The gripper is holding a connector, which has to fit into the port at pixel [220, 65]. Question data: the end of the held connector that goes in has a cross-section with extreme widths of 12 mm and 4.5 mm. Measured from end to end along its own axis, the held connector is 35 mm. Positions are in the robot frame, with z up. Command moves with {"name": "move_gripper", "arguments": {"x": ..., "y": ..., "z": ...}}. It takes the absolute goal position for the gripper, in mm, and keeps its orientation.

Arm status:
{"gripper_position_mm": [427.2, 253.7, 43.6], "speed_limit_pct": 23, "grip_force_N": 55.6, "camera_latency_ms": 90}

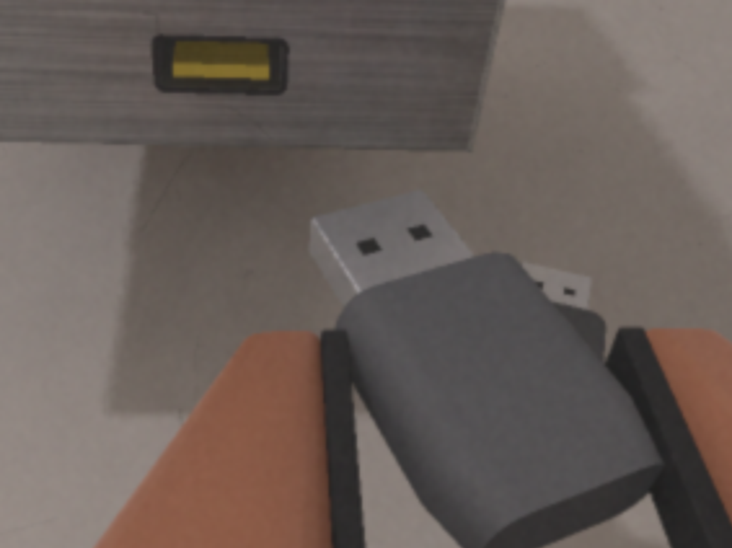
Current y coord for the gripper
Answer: 253.7
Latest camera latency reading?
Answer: 90 ms
